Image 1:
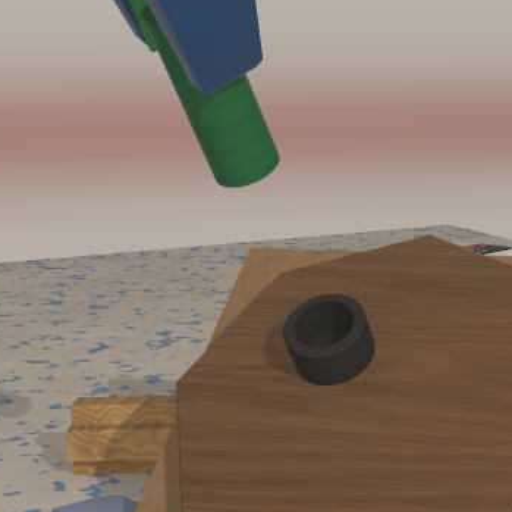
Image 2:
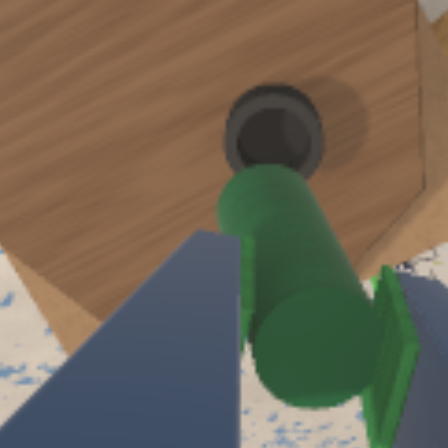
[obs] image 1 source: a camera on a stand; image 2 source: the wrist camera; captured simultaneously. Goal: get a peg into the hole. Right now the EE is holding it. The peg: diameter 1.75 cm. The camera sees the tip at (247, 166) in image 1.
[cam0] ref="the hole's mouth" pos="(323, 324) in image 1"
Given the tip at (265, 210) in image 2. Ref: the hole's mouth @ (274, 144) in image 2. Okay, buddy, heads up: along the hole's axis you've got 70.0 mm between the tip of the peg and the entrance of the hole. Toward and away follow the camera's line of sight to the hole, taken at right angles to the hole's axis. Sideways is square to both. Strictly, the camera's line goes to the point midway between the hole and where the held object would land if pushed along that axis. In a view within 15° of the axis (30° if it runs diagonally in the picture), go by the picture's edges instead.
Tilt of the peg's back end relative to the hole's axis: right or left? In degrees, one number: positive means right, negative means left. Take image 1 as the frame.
-2
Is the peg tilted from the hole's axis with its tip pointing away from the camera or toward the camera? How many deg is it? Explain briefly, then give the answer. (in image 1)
If it were straight, the peg would be seen about 51° from end-on
It's seen about 59° from end-on
Its back end leans 59 - 51 = 8° away from the camera, so its tip points toward the camera
Answer: toward, 8°
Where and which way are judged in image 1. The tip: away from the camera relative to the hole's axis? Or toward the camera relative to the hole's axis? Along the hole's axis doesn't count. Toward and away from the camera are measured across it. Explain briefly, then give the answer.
Image 1: tip at (247, 166), hole at (323, 324)
Image 2: tip at (265, 210), hole at (274, 144)
Let g be the gap along the axis, d the offset away from image 1's camera, and s the offset to the right in image 1
s ≈ -4.5 mm
In image 1 it looks 45.1 mm out along the axis: 0.7 g + 0.72 d + 0.01 s = 45.1
In image 2 it looks -1.9 mm across the axis (right is positive): 0.83 d - 0.55 s = -1.9
Solving: g = 69.9 mm, d = -5.3 mm
Answer: toward
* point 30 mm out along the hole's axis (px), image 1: (298, 254)
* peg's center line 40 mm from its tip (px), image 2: (307, 316)
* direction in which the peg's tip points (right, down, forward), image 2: [-0.15, -0.29, 0.95]
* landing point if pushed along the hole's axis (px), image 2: (265, 117)
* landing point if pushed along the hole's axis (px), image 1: (313, 341)
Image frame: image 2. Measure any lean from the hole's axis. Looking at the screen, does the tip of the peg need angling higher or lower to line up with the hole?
Lower
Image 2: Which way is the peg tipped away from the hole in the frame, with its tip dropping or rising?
rising
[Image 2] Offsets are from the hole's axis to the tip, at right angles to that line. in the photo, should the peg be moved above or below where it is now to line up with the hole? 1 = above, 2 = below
2
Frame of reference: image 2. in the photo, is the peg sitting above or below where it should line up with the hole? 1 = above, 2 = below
1
